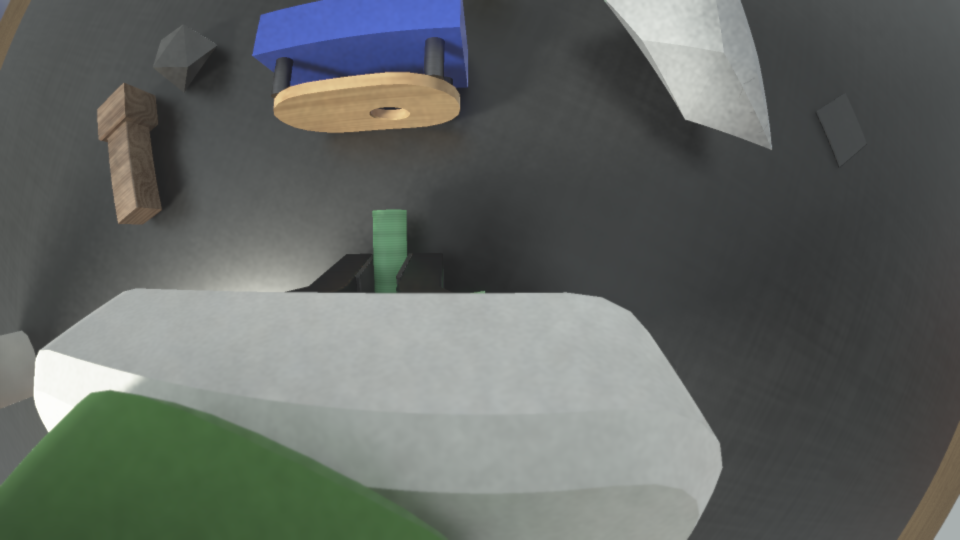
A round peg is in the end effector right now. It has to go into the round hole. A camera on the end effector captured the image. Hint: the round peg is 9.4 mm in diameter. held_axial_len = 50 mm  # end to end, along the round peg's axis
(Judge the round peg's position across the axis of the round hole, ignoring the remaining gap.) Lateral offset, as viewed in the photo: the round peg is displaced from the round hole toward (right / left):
Right
